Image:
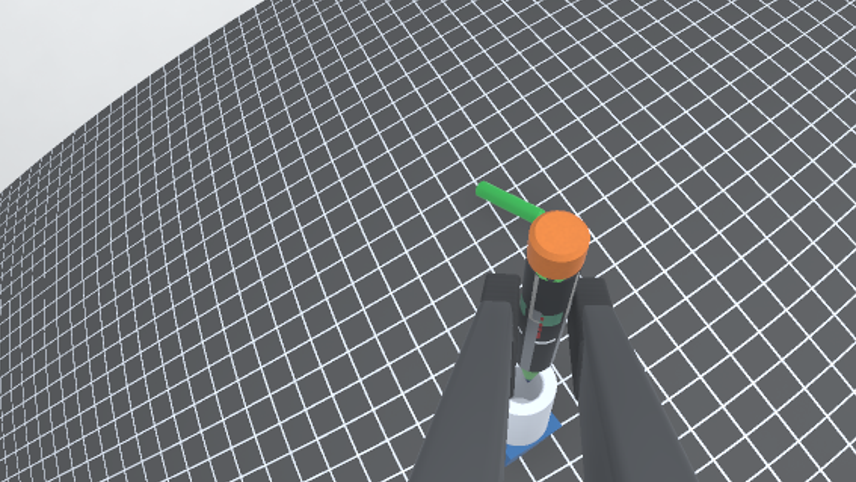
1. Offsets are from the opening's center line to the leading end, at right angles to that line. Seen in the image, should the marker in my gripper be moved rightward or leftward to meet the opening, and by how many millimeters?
Leftward, 2 mm
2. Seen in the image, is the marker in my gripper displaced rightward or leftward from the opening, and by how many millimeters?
Rightward, 2 mm
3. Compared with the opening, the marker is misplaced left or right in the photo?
Right
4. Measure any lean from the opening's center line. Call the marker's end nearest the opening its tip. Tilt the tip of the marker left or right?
Right
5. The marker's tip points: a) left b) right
a
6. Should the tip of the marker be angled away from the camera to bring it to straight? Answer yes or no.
no
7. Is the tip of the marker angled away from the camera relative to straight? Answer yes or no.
yes
